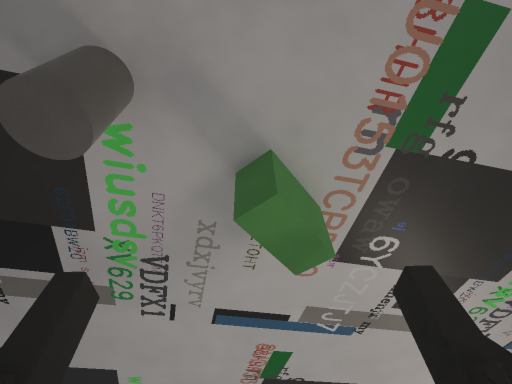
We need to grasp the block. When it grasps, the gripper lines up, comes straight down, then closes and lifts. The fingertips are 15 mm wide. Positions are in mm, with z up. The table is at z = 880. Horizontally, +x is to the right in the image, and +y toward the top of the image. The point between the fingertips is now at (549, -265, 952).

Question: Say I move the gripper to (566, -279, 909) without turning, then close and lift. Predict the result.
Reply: It's held firmly, and lifts cleanly.

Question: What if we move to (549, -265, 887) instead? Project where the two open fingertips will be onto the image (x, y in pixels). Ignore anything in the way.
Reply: (145, 179) and (347, 177)

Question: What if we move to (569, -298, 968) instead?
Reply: (159, 377) and (442, 369)

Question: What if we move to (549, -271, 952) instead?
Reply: (99, 295) and (393, 290)

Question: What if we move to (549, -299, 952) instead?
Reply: (120, 336) and (374, 330)

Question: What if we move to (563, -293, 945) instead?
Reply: (156, 311) and (403, 306)

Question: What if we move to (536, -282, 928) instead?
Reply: (98, 264) and (336, 260)

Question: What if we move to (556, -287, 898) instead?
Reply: (161, 223) and (356, 221)
